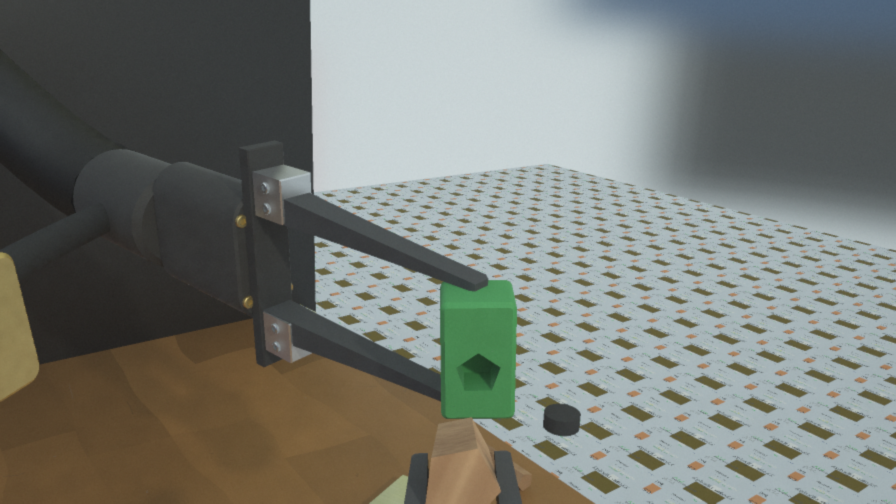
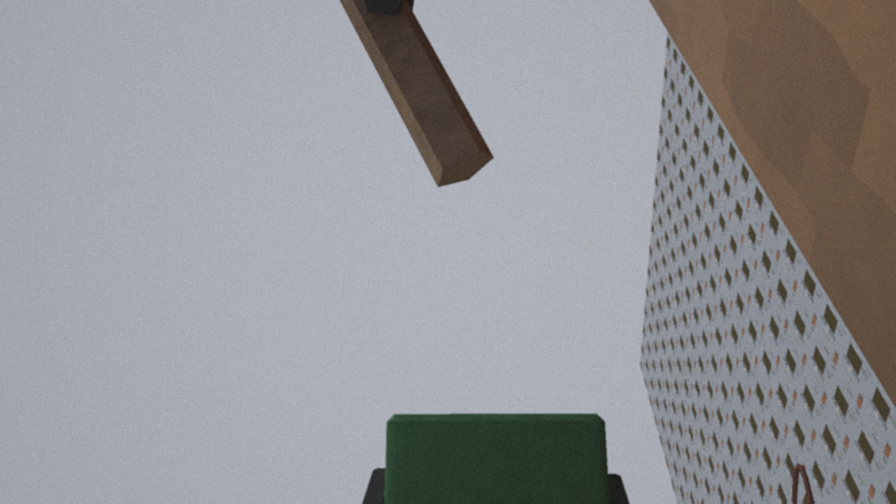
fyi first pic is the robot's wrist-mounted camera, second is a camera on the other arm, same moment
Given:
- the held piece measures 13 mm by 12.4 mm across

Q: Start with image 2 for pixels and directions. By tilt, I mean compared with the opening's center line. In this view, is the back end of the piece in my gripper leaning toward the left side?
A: Yes

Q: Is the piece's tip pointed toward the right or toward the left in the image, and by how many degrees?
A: Toward the right, 26°

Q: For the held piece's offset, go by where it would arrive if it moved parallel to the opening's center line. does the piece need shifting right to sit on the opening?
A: yes

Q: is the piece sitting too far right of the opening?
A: no

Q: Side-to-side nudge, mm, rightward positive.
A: 8.4 mm

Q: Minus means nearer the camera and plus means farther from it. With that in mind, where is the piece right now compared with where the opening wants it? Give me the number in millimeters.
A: -6.6 mm

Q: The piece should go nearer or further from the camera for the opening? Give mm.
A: Further, 6.6 mm.
